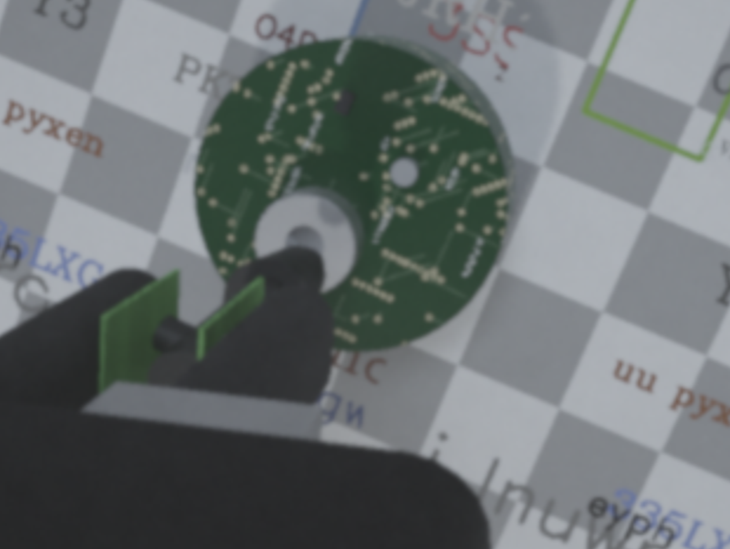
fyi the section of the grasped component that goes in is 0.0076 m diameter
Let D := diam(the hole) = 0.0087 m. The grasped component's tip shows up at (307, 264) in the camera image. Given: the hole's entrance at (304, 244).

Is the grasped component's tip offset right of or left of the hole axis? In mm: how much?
3.1 mm right

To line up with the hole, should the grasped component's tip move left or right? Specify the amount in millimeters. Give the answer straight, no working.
3.1 mm left

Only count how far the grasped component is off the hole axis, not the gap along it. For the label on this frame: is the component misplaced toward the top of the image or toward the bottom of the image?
Bottom

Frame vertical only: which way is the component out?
Toward the bottom
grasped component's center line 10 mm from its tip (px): (290, 279)
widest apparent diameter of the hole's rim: 41 px
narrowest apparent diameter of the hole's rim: 38 px
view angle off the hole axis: 24°
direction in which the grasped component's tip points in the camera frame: [0.08, -0.14, 0.99]
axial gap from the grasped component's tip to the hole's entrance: 8.0 mm
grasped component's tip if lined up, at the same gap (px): (292, 255)
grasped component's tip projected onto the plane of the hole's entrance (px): (319, 252)
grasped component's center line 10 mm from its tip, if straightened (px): (290, 279)
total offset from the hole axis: 3.6 mm
